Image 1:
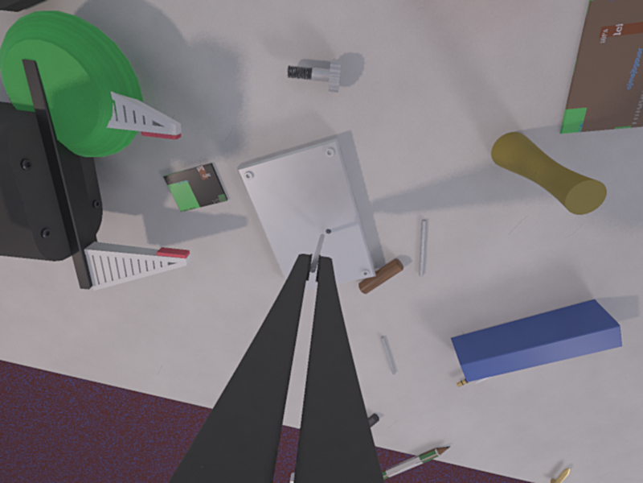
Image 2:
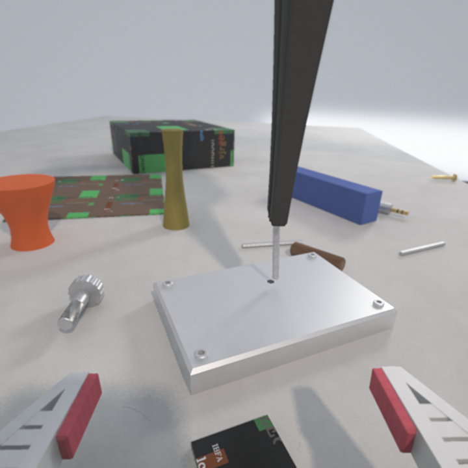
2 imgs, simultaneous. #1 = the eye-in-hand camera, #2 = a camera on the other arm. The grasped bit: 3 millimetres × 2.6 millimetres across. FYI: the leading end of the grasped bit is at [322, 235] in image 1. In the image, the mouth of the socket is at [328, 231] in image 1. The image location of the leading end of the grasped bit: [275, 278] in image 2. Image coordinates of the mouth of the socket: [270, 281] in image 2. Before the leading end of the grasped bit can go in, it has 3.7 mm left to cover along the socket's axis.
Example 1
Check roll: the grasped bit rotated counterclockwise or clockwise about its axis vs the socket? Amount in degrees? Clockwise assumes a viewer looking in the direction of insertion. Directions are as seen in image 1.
Hard to tell from this view: somewhere between 34 degrees clockwise and 12 degrees counterclockwise. A closer look or another angle would help.
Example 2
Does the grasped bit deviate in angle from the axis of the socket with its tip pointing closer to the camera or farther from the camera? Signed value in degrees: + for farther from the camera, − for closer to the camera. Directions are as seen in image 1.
4
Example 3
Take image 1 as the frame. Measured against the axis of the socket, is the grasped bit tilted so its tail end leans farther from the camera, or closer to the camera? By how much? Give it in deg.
closer, 4 degrees
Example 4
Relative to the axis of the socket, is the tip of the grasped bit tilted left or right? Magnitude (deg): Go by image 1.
right, 3 degrees
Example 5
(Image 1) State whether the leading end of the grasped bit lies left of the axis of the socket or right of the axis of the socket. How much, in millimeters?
left, 3.1 mm
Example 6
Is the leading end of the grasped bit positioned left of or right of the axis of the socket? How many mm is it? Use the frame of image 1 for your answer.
left, 3.1 mm
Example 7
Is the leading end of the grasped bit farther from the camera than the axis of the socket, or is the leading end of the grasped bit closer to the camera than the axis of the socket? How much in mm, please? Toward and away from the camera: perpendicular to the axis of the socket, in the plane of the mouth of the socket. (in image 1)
farther, 1.5 mm
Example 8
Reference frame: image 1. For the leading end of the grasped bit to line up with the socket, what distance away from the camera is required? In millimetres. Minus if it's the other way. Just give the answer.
-1.5
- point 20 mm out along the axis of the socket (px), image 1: [326, 248]
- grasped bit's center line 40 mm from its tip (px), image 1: [312, 270]
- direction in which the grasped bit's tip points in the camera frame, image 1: [0.12, -0.41, 0.90]
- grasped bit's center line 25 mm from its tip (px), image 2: [276, 229]
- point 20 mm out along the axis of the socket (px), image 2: [274, 243]
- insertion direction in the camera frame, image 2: [-0.03, 0.92, 0.40]
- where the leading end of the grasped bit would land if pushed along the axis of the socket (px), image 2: [274, 285]
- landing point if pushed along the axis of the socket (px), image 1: [322, 232]
